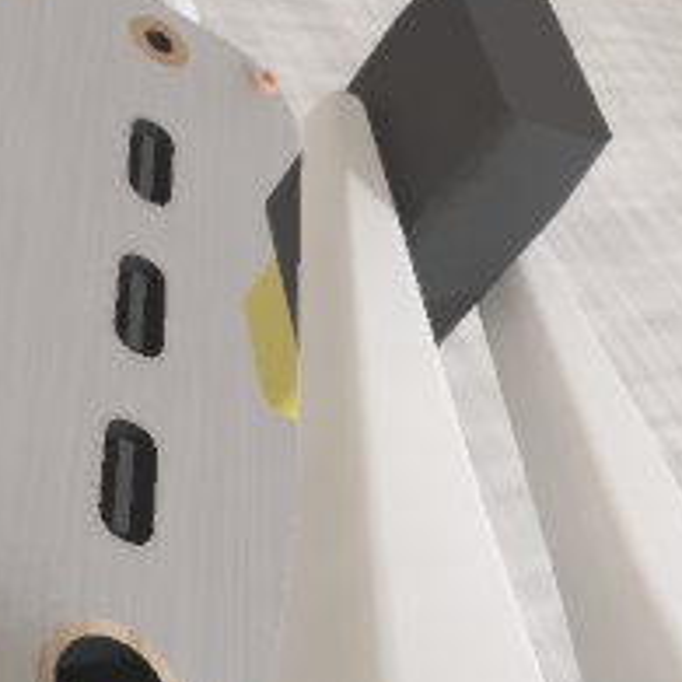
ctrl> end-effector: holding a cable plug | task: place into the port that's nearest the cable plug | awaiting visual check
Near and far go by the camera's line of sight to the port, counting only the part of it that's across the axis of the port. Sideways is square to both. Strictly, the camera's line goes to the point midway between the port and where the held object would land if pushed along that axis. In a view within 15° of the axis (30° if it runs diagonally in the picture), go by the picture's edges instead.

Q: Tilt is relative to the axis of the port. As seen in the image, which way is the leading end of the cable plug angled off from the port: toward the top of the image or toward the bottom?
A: bottom
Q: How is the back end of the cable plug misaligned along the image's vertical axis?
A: Tilted up
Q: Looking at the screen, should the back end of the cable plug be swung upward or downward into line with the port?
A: downward
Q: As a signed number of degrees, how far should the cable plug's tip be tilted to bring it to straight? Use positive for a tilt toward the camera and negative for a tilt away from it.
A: +3°
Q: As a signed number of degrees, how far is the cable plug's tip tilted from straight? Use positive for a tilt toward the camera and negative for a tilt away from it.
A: -3°
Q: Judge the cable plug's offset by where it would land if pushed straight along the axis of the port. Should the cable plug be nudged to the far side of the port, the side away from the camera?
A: Yes
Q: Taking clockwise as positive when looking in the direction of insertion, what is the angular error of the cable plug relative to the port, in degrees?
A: -10°
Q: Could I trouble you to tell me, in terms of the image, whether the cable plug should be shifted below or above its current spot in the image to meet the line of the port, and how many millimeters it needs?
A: Above, 1.0 mm
